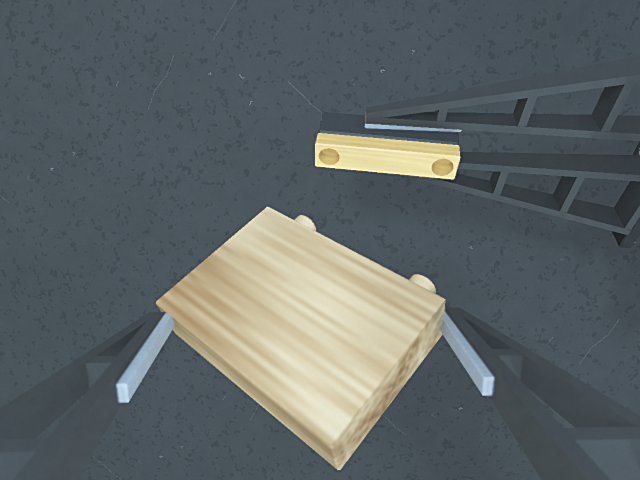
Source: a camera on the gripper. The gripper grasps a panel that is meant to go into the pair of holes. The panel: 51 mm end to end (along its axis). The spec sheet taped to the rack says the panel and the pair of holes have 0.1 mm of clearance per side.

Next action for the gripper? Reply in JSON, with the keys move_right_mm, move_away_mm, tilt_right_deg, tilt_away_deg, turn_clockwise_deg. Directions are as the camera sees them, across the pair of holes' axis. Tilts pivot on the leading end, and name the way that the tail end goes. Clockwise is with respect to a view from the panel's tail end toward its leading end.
{"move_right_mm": 5.0, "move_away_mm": 7.5, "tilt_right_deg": 32, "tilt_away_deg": -6, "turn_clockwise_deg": 8}
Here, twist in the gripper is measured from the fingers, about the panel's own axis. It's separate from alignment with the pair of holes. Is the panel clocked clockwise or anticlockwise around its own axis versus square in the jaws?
anticlockwise
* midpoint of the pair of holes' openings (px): (385, 162)
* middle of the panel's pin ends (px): (361, 251)
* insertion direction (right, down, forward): [0.15, -0.72, 0.67]
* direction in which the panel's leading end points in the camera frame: [0.65, -0.62, 0.44]
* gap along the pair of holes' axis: 53.7 mm
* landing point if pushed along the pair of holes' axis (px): (373, 144)
